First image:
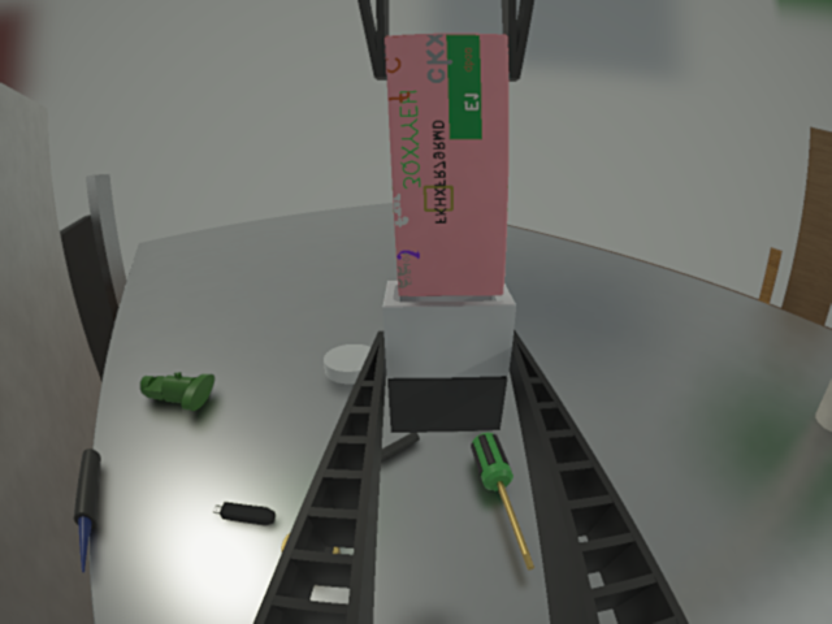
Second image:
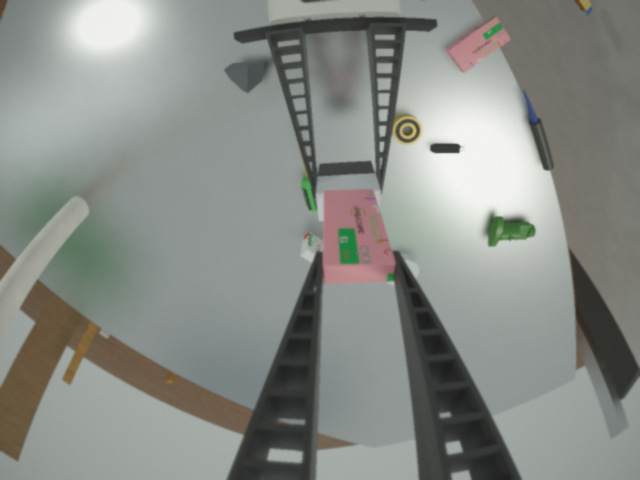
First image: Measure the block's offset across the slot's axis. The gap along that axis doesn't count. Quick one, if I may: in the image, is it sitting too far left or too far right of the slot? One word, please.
right
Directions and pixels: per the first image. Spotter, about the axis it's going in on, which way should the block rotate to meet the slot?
Counterclockwise
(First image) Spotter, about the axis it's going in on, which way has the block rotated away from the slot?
Clockwise
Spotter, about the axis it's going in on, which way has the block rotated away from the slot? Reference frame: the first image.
Clockwise
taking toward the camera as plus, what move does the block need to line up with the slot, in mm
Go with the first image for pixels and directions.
-10.0 mm
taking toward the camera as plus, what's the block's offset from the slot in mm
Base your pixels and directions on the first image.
+10.0 mm
